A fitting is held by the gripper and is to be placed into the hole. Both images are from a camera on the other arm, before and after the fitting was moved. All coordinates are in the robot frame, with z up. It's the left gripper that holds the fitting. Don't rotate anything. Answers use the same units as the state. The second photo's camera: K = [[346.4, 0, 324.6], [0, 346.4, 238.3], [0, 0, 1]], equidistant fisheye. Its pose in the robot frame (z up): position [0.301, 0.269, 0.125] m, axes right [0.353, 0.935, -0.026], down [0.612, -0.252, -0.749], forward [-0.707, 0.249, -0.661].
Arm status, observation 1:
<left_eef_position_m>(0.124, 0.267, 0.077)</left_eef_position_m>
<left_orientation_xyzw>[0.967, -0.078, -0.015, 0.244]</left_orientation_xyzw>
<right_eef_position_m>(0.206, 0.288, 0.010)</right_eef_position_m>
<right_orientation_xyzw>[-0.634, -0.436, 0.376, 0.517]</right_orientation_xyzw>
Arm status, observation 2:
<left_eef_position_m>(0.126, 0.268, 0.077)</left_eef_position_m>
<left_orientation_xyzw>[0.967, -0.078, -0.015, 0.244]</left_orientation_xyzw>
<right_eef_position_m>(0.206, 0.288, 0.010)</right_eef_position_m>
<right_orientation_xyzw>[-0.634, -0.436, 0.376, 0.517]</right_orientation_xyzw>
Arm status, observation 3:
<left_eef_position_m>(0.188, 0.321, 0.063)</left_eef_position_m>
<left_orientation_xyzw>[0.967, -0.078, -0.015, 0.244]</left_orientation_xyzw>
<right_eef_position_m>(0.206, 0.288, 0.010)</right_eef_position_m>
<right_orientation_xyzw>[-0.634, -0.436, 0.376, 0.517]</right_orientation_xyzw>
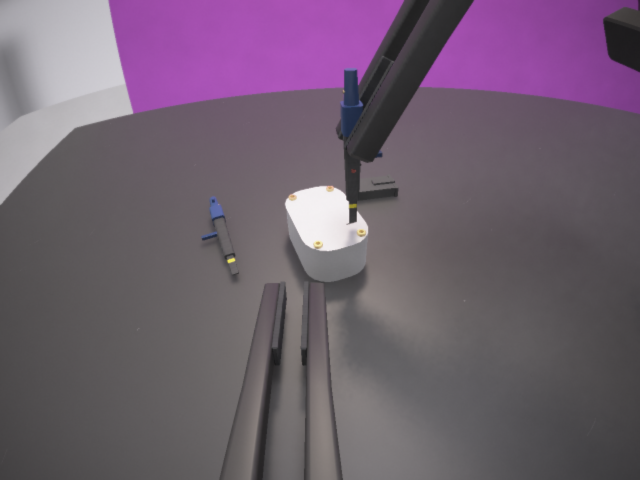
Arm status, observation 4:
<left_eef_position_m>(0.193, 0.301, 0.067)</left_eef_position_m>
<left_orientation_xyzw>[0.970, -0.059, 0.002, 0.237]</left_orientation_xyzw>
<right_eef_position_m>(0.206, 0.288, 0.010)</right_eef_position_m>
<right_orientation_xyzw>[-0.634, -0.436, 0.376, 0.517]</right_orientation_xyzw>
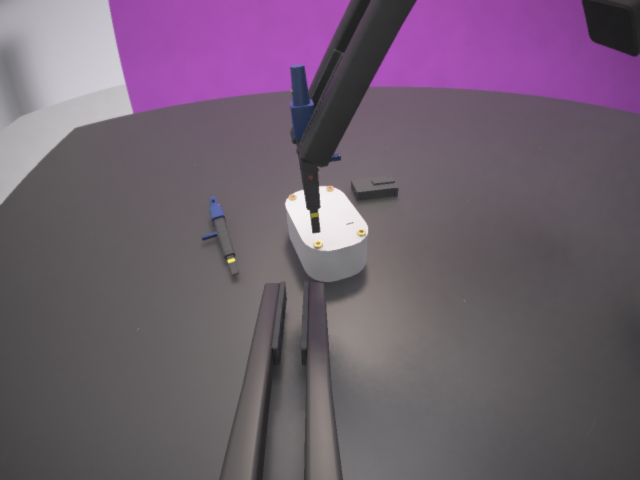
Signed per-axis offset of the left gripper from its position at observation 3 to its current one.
(0.005, -0.020, 0.004)

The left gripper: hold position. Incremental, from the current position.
(0.000, 0.000, 0.000)
